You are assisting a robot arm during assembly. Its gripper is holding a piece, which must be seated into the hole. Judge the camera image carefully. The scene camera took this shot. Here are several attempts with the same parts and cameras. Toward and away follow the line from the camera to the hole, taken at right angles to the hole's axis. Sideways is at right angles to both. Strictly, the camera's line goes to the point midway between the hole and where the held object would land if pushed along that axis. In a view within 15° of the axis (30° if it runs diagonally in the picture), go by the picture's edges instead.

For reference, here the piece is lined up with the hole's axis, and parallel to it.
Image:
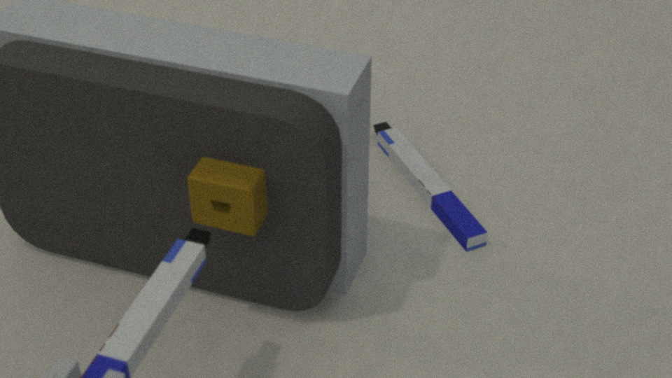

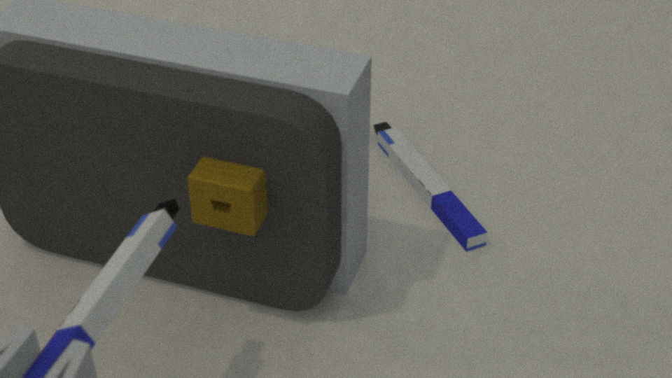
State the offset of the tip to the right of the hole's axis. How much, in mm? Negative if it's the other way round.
-8.3

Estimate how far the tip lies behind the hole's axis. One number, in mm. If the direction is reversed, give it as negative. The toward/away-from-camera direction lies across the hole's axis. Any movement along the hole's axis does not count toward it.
-3.9
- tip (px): (171, 205)
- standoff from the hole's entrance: 10.6 mm

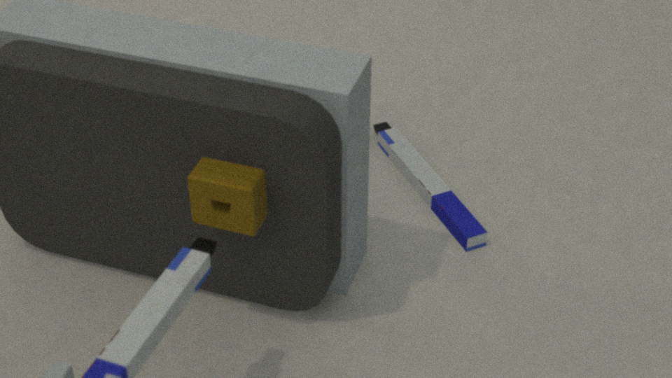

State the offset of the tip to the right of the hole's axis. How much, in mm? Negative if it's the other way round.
+2.0

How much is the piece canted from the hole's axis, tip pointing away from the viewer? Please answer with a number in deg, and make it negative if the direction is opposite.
+1
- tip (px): (208, 243)
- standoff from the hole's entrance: 10.1 mm

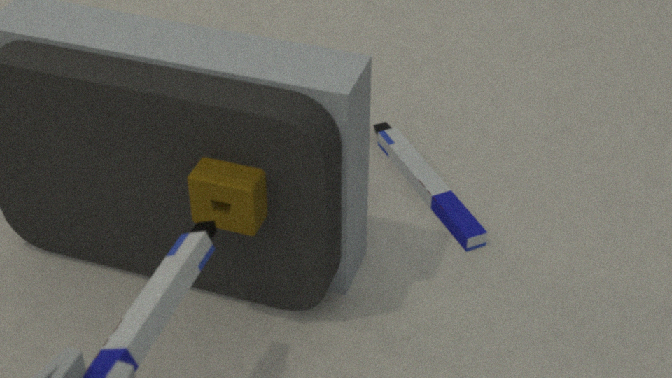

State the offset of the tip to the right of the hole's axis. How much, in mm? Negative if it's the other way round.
+0.1

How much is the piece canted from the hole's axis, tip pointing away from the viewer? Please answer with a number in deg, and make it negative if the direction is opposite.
0

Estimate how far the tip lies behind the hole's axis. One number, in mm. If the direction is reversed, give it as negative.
-3.1
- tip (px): (209, 225)
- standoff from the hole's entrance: 8.7 mm
